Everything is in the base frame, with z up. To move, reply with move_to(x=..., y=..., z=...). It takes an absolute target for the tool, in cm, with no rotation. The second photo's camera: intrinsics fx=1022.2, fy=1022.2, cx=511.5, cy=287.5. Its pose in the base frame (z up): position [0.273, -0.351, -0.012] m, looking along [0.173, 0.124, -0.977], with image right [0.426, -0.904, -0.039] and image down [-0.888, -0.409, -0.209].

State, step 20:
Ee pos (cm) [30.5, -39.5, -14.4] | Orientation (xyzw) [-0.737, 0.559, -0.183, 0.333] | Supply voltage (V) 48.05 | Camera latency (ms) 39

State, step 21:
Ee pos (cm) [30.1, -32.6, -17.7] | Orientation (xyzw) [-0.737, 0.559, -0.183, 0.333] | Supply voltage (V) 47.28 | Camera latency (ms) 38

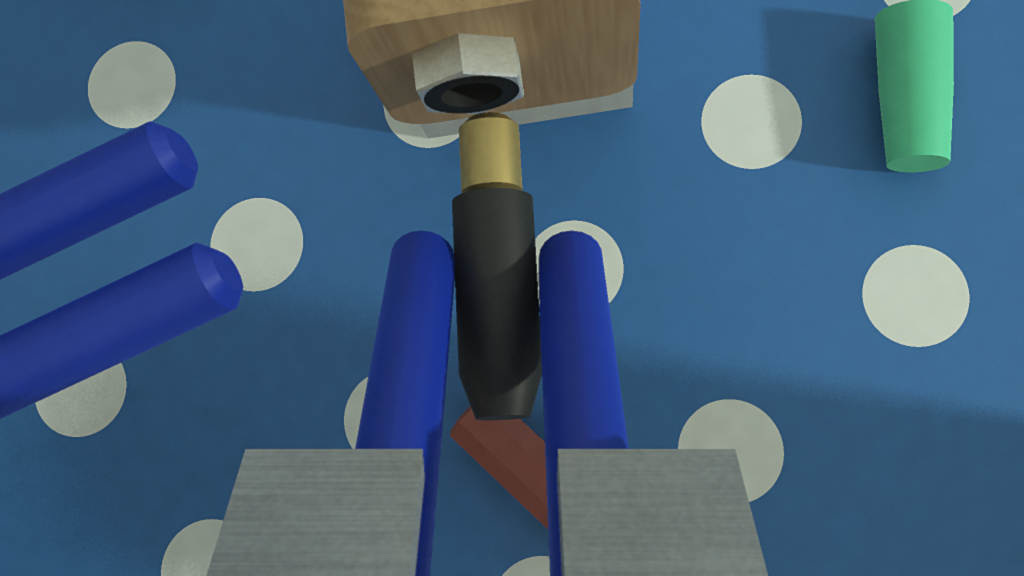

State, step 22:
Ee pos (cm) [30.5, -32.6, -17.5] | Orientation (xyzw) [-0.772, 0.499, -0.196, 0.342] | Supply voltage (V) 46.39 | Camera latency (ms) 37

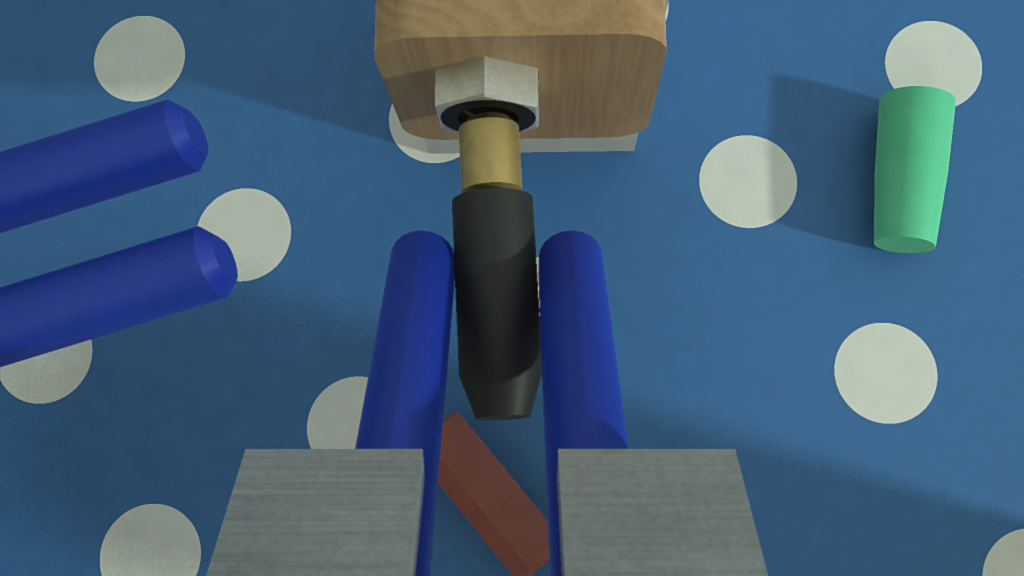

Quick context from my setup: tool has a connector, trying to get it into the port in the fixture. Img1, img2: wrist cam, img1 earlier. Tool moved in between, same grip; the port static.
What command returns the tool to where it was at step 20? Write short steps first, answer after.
Now at [30.5, -32.6, -17.5]
Move by [0.0, -6.9, 3.1]
x: 30.5 + 0.0 = 30.5
y: -32.6 - 6.9 = -39.5
z: -17.5 + 3.1 = -14.4
Answer: move_to(x=30.5, y=-39.5, z=-14.4)
